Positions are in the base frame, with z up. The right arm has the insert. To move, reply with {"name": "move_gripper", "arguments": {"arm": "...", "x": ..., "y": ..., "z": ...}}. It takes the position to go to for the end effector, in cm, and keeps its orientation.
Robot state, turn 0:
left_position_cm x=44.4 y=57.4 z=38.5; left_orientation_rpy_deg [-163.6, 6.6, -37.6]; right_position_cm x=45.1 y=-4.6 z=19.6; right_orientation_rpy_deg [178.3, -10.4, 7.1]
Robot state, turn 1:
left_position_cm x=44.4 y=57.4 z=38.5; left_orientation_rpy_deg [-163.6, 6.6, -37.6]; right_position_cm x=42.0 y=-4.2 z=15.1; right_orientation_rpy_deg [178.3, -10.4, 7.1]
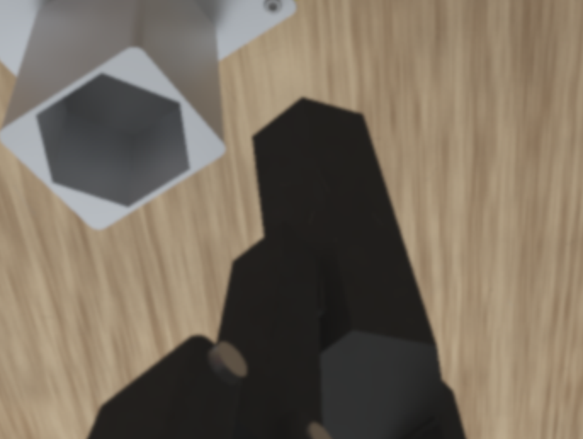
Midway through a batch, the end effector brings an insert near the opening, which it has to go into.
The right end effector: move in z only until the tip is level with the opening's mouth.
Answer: {"name": "move_gripper", "arguments": {"arm": "right", "x": 42.0, "y": -4.2, "z": 14.9}}

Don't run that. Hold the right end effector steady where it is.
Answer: {"name": "move_gripper", "arguments": {"arm": "right", "x": 42.0, "y": -4.2, "z": 15.1}}
